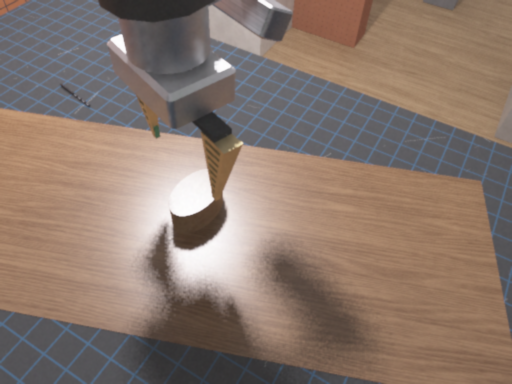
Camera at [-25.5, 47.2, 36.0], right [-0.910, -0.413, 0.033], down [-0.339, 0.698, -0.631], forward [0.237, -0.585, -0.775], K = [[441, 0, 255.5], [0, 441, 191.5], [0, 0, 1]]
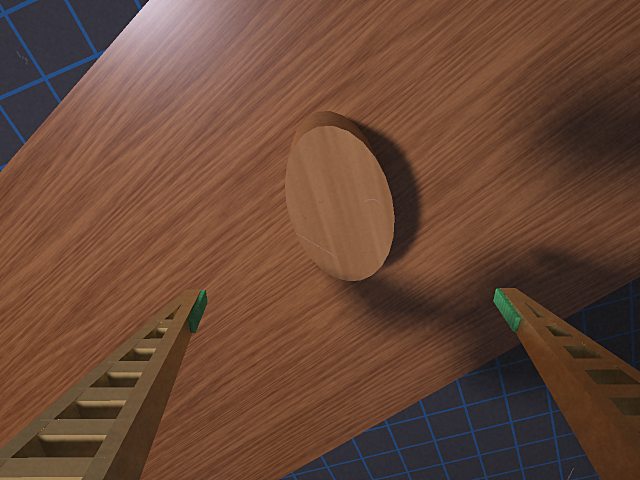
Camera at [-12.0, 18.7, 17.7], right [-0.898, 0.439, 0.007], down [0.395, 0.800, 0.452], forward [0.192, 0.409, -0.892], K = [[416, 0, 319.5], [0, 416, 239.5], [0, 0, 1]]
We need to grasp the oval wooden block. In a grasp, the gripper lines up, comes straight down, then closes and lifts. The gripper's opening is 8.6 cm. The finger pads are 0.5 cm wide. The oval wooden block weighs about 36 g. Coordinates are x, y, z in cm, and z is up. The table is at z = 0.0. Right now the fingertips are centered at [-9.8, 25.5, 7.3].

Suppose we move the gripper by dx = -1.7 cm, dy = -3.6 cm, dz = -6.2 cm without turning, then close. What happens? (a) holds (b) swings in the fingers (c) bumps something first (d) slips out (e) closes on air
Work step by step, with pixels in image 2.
Open fingertips: [230, 120] and [451, 120]
Their height above the table: 1.1 cm
Way in: clear.
The fingers overlap it by 1.8 cm from their tips.
They meet a corner or a slope.
That's too steep for friction to hold.
Answer: d
